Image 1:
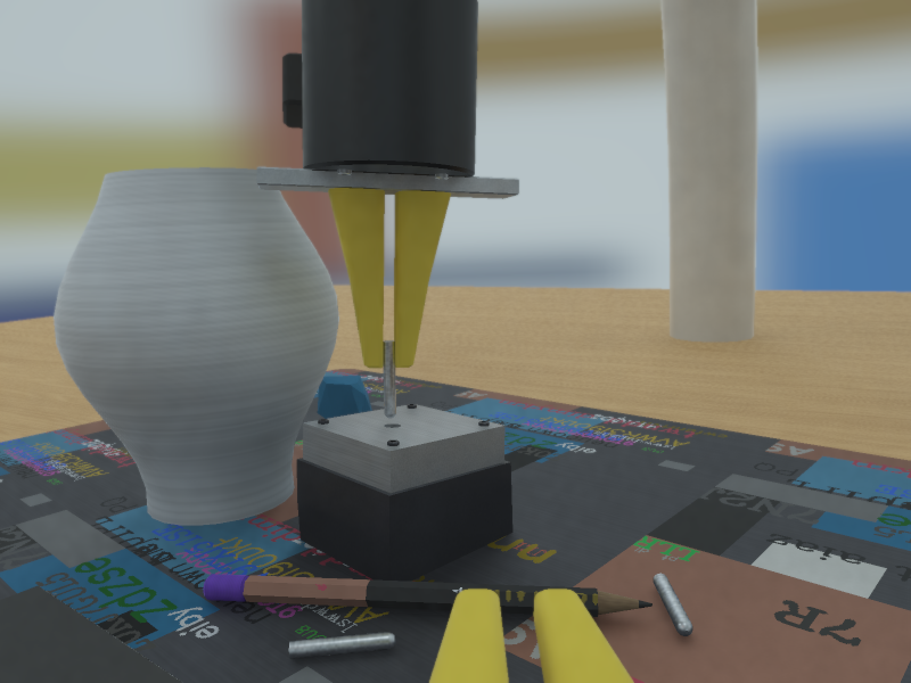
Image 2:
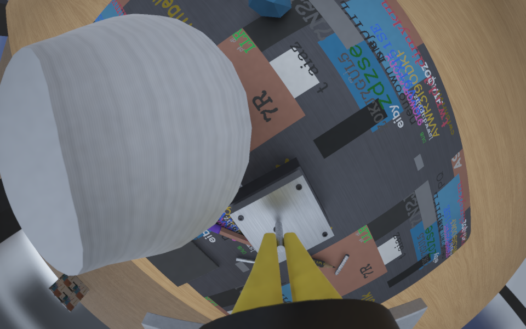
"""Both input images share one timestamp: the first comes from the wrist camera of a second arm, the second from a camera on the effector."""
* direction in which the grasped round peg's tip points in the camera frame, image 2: [0.03, -0.22, 0.97]
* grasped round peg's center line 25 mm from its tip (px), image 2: (280, 244)

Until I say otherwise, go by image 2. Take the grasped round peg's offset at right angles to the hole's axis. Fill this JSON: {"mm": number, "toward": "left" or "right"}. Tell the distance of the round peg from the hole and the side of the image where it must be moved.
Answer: {"mm": 0.9, "toward": "left"}
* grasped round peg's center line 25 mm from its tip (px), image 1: (388, 352)
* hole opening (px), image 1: (392, 425)

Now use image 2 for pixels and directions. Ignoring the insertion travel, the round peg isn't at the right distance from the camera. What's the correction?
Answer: Move it farther from the camera.

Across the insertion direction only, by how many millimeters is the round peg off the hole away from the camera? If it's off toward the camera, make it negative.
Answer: -5.9 mm
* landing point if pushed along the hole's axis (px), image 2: (278, 221)
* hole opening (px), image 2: (277, 229)
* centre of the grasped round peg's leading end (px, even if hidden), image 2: (278, 222)
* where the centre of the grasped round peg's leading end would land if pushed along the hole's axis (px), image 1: (390, 422)
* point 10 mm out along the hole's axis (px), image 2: (278, 237)
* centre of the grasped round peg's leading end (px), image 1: (390, 418)
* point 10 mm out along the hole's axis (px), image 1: (392, 398)

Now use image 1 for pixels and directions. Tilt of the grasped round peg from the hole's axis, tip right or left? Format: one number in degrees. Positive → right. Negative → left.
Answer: 1

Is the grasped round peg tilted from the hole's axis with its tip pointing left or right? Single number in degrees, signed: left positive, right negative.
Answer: -1

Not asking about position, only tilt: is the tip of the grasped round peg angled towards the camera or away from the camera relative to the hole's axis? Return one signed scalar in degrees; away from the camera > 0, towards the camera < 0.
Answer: 0

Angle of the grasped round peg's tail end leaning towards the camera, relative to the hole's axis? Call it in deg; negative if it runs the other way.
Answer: 0
